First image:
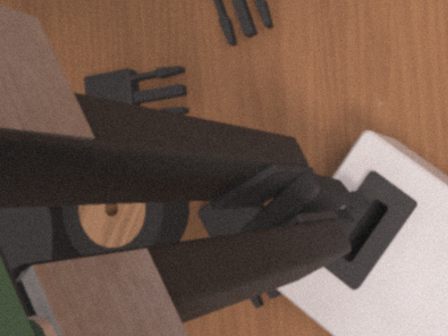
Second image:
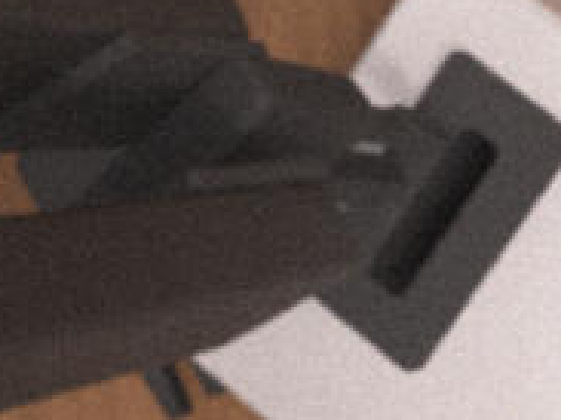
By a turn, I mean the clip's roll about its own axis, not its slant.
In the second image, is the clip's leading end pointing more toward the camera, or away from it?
Away
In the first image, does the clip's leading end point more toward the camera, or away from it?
Away
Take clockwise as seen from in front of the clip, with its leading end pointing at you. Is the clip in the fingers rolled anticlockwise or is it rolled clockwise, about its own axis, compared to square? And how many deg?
12.4 deg clockwise
